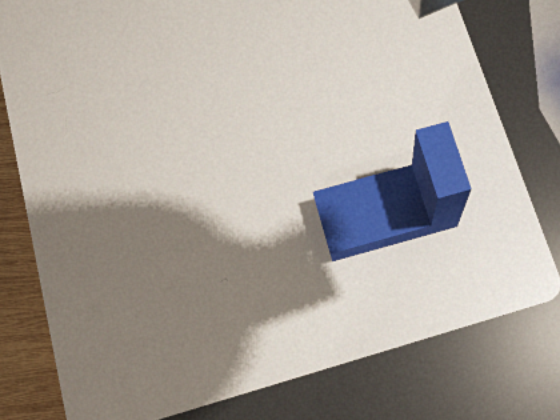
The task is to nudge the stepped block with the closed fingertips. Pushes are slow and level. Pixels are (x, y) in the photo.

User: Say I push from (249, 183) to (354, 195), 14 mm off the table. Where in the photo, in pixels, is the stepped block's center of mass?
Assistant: (404, 198)

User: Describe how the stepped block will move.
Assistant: It slides along with almost no turn.
